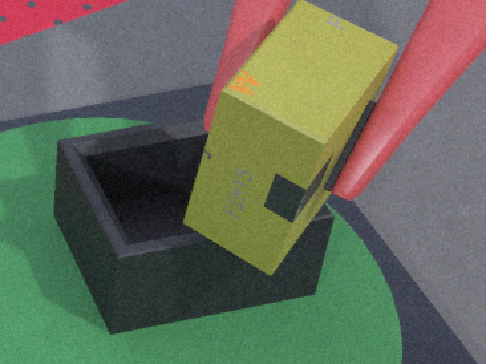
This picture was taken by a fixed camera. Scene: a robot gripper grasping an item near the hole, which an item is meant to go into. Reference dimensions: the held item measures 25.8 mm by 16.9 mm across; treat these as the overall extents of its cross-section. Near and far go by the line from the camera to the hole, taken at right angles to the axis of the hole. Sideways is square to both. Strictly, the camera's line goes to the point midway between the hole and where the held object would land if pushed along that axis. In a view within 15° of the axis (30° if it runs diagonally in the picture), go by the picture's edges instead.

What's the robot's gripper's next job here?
Swing the item's top 5° to the left and 9° away from the viewer, pivoting on its bottom. Roll it 37° clockwise, as seen from its top. Shift the item 13.1 mm to the left and 7.6 mm away from the viewer. Then push it straight in.
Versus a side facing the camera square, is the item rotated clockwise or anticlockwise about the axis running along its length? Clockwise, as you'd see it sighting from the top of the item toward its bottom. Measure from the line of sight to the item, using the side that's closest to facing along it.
Clockwise
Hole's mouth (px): [189, 175]
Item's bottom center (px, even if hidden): [261, 203]
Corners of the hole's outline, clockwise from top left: [85, 148], [242, 120], [301, 203], [131, 235]
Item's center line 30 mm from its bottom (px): [300, 97]
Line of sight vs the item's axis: 38°
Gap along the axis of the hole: 3.6 mm
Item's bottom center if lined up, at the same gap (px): [191, 161]
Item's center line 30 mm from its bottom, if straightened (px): [286, 75]
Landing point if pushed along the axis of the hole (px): [258, 217]
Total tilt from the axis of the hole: 10°
